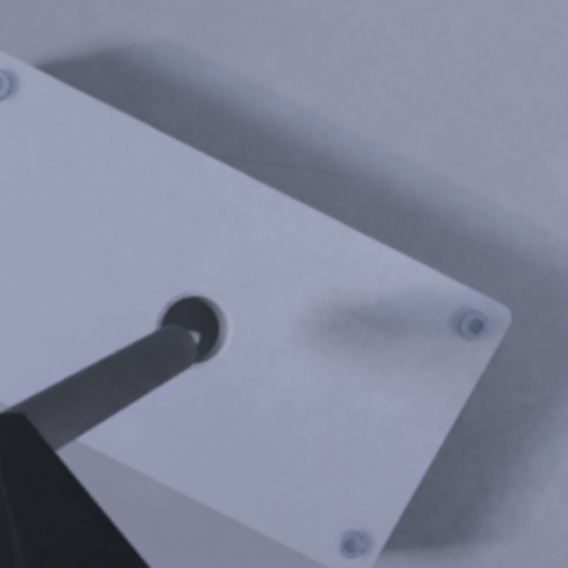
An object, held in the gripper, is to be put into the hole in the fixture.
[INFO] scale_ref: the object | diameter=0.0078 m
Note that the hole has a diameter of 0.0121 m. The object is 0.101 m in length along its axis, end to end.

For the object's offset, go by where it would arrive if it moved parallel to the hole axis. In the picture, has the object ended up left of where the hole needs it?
Yes
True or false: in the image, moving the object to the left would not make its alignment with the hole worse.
False
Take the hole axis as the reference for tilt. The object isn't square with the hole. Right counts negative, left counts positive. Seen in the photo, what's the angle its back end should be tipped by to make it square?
-23°
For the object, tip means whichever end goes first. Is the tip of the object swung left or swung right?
It's swung right.
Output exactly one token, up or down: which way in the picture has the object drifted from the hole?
down
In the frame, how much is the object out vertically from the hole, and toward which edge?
0.8 mm, toward the bottom edge
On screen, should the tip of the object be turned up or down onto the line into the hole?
down
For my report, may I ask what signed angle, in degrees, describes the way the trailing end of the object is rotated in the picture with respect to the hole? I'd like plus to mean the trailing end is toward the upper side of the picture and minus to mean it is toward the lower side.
-11°
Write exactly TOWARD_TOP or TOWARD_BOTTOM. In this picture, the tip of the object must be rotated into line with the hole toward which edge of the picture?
TOWARD_BOTTOM
